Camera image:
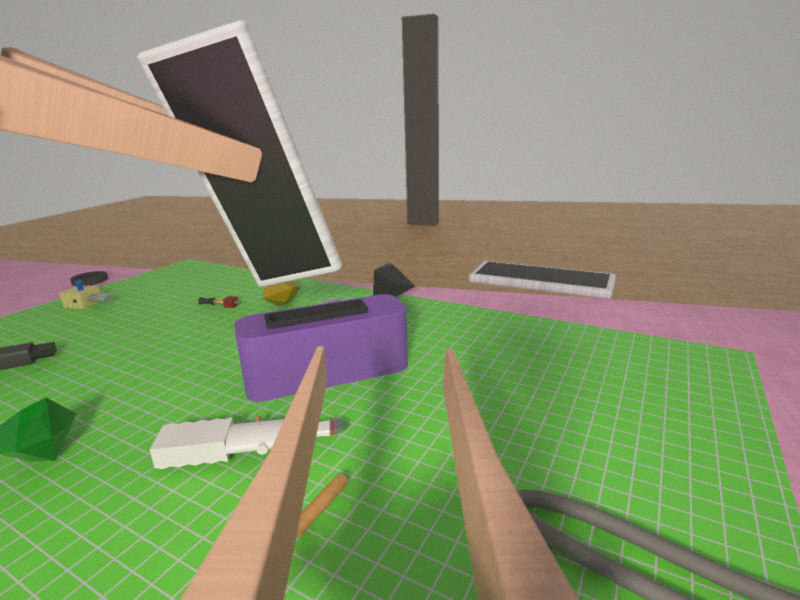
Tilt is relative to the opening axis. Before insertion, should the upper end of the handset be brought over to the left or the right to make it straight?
right
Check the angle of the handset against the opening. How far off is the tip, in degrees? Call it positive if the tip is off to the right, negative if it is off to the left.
+16°
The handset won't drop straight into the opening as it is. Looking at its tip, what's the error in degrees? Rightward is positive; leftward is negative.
+16°
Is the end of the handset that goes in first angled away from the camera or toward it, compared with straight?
away
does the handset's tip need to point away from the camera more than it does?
no
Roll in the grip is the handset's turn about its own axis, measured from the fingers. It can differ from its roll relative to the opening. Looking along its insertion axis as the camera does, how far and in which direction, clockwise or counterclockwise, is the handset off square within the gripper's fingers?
It's 25° clockwise off square in the fingers.
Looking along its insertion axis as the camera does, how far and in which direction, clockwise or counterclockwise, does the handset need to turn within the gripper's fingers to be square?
It needs to turn 25° counterclockwise in the fingers.
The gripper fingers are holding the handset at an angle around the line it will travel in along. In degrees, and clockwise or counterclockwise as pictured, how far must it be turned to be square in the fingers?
25 degrees, counterclockwise
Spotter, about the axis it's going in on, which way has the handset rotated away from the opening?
Clockwise
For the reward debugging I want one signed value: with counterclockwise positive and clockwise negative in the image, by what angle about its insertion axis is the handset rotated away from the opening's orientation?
-25°
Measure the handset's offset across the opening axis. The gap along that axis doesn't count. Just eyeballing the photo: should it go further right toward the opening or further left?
It should go further right.
